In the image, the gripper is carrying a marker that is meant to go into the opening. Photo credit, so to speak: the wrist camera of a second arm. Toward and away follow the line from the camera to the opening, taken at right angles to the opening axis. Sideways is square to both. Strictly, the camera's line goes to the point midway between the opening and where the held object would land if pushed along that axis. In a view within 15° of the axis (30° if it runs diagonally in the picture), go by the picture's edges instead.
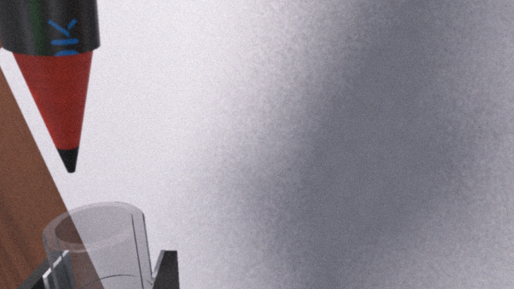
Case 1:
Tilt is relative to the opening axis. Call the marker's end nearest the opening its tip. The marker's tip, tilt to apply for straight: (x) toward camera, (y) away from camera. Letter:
x

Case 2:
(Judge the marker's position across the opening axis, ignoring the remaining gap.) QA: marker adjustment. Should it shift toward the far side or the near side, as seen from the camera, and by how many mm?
Far side, 5.3 mm

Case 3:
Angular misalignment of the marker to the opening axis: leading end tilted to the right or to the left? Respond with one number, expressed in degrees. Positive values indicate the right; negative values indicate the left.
-3
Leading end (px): (71, 171)
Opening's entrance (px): (94, 222)
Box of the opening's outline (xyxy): [55, 205, 132, 243]
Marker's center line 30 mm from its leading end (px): (51, 36)
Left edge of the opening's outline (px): (54, 231)
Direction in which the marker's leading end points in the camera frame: [-0.06, 0.84, 0.54]
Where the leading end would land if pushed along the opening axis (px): (85, 234)
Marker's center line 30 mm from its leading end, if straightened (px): (41, 33)
